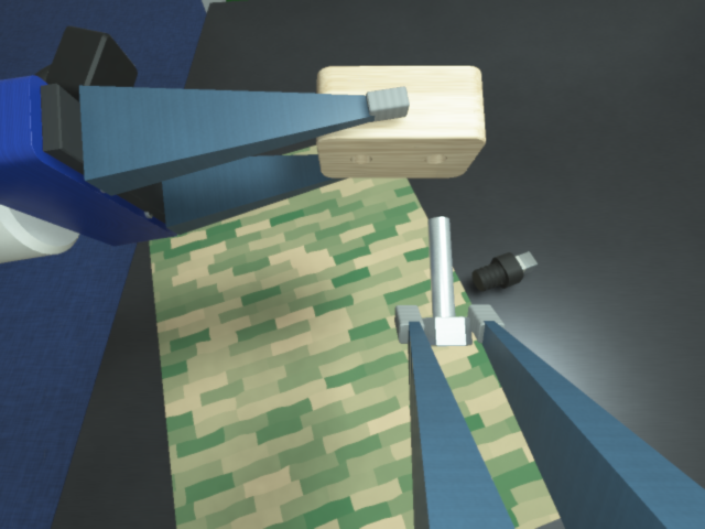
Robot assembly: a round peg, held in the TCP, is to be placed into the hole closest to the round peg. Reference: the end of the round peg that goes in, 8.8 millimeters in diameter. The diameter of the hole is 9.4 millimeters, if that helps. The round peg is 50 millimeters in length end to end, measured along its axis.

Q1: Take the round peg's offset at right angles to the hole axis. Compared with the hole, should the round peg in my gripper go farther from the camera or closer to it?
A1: It should go farther from the camera.
